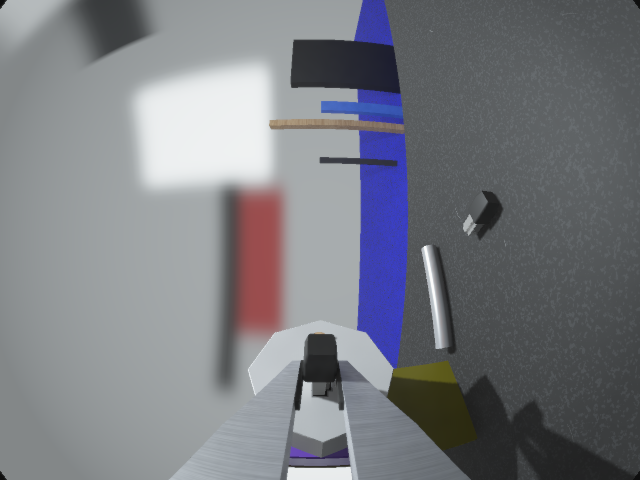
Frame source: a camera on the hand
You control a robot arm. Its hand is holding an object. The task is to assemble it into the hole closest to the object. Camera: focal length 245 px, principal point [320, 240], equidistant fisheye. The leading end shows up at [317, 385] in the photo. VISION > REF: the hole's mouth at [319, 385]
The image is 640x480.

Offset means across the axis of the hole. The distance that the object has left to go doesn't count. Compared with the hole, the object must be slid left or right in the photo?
Right
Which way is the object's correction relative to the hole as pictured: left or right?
Right
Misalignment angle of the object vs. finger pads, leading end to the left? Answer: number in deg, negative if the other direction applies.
3
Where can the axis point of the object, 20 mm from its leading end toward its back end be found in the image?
[319, 364]
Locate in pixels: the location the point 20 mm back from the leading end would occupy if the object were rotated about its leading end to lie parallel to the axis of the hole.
[318, 365]
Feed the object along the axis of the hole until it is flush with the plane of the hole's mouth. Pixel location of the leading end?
[317, 385]
